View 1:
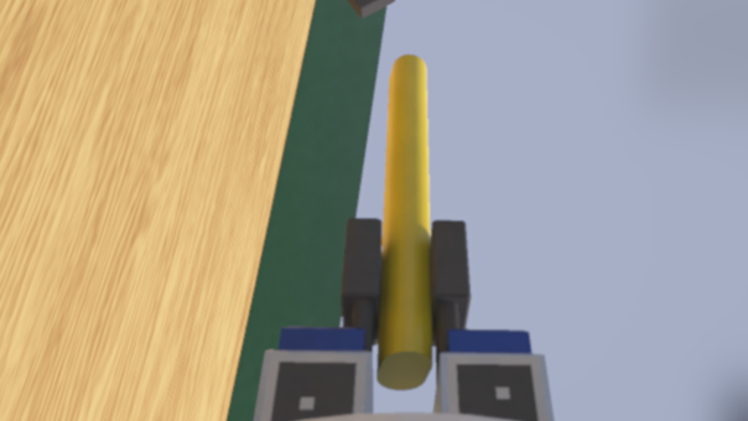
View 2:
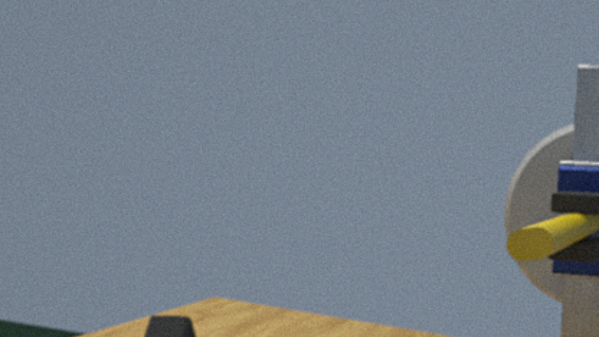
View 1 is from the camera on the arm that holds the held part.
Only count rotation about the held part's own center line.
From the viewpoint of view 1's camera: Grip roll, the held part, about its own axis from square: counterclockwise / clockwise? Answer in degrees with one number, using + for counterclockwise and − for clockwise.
-12

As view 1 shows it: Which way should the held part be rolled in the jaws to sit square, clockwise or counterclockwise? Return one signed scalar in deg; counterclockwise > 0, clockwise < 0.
+12

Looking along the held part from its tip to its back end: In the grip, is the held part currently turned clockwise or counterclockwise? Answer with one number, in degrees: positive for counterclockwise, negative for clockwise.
+12

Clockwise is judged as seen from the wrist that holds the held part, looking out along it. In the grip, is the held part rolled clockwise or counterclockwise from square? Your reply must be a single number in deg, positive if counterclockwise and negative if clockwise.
-12
